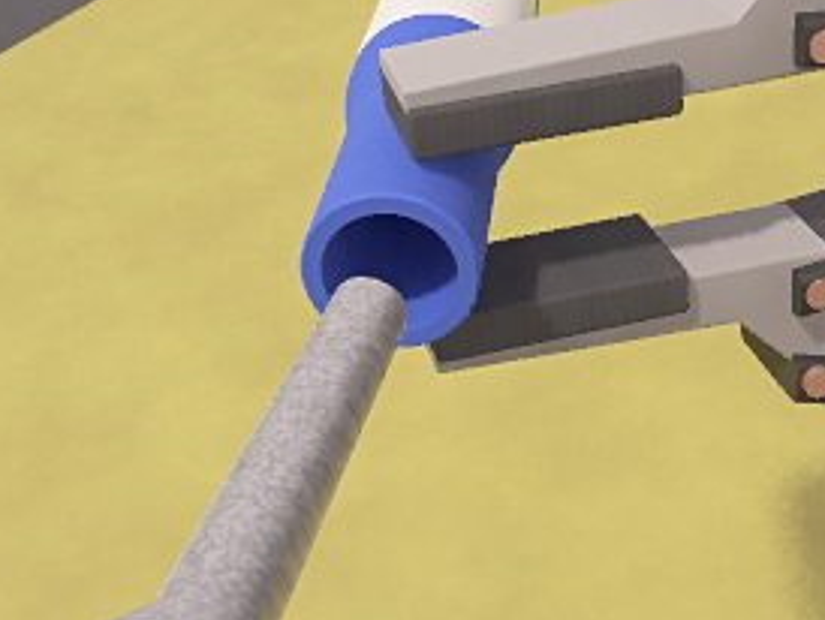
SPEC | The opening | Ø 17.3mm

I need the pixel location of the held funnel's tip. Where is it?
[371, 308]

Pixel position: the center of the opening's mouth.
[389, 274]

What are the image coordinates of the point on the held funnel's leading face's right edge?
[407, 322]

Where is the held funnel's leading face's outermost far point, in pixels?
[364, 336]

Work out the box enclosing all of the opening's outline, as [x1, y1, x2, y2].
[321, 213, 458, 332]

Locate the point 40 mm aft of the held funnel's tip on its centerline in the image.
[239, 569]

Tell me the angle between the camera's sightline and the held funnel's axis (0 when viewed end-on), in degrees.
43 degrees

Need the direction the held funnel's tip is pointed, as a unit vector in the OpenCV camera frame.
[0.22, -0.58, 0.79]

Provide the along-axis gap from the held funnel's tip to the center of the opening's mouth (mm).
12.8 mm

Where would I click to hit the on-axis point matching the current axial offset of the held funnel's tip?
[374, 330]

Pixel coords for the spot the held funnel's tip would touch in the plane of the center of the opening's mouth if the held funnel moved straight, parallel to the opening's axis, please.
[386, 253]

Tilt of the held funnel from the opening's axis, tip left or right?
right

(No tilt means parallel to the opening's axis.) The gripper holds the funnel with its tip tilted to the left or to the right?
The tip is tilted to the right.

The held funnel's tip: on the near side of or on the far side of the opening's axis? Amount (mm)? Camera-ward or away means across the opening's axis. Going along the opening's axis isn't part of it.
near side, 2.8 mm

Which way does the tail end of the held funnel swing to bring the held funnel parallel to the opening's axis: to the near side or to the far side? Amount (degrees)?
near side, 9 degrees

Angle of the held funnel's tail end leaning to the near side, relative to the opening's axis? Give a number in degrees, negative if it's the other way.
-9
